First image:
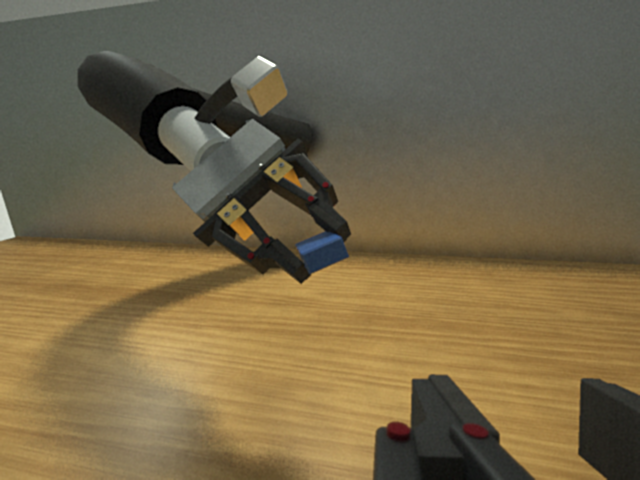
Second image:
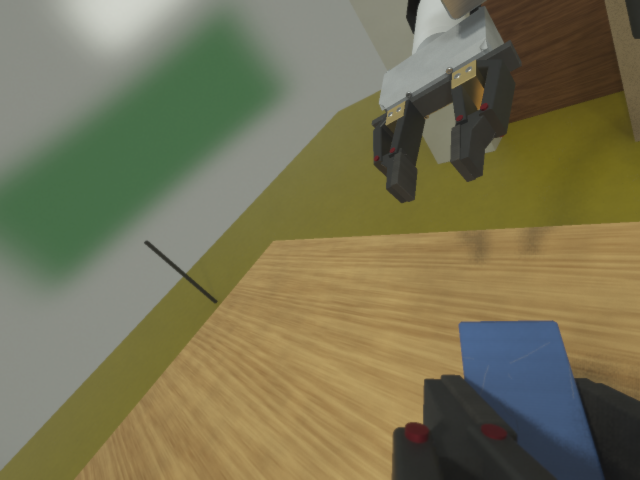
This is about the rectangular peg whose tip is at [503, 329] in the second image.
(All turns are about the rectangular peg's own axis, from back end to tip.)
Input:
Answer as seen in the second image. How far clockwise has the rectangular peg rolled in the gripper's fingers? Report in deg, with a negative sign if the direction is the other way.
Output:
-20
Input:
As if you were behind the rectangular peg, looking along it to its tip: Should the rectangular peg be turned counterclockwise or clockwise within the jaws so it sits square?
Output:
Clockwise
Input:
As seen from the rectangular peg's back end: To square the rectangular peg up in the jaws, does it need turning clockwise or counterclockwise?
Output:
Clockwise
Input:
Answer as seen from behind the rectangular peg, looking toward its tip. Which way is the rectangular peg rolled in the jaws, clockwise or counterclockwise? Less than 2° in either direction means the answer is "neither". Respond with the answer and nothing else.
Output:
Counterclockwise
